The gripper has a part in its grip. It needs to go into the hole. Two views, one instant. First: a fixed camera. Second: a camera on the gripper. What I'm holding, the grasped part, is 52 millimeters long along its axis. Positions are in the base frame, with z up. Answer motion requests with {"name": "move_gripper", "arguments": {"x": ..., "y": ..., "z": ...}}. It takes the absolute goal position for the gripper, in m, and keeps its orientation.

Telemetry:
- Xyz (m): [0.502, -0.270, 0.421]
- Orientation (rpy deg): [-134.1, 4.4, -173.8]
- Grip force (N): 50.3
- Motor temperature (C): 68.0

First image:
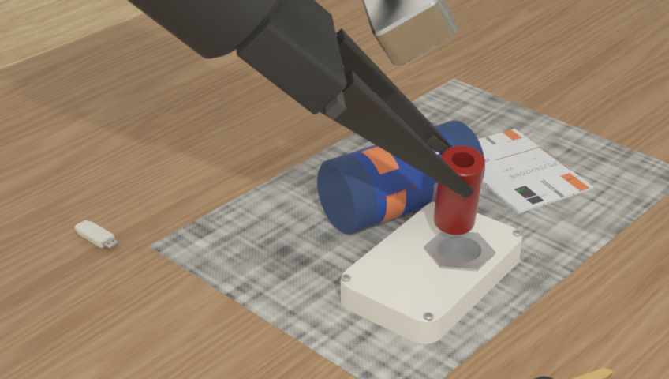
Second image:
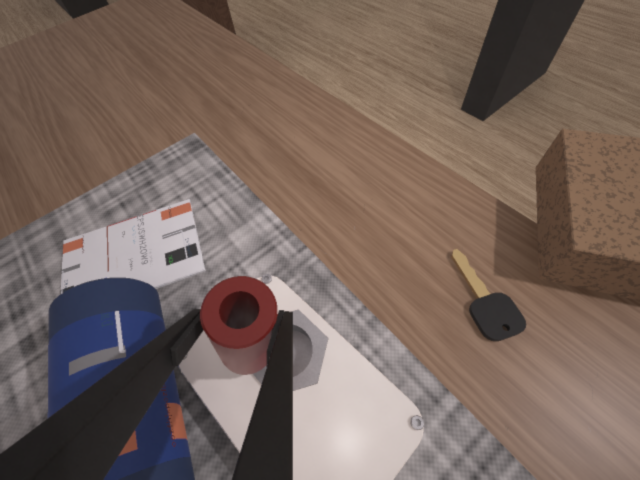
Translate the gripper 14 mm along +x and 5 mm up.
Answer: {"name": "move_gripper", "arguments": {"x": 0.516, "y": -0.270, "z": 0.426}}

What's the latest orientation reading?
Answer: [-134.1, 4.4, -173.8]
